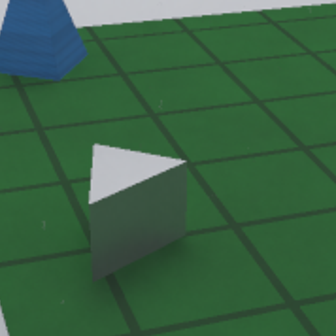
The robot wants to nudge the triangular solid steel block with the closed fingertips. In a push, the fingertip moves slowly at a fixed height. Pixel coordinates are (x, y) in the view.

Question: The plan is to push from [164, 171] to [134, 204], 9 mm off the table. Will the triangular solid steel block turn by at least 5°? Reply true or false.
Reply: false
